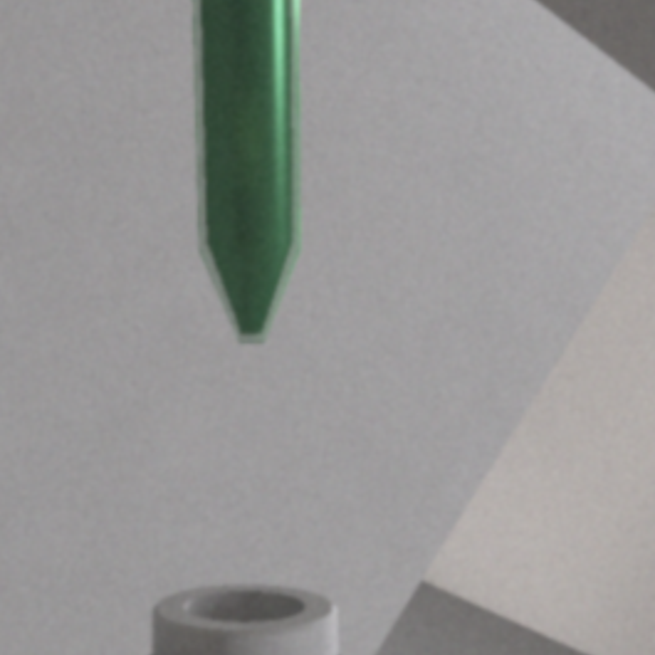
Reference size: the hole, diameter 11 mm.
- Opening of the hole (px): [244, 605]
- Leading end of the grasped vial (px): [251, 342]
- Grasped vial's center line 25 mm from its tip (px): [246, 45]
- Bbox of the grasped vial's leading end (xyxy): [239, 342, 264, 343]
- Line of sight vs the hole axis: 75°
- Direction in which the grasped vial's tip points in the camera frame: [0.02, 0.98, 0.20]
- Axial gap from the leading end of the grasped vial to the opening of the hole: 2.35 cm
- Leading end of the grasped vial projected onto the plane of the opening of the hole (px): [251, 601]
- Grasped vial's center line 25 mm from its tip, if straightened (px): [251, 46]
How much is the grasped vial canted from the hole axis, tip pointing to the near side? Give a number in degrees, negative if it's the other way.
-1
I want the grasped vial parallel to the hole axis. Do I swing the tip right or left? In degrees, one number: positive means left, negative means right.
1
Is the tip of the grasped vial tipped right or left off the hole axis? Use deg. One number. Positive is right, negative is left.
1
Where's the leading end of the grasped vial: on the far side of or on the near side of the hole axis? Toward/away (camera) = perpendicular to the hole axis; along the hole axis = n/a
Far side
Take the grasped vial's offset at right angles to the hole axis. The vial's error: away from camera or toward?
Away from the camera.
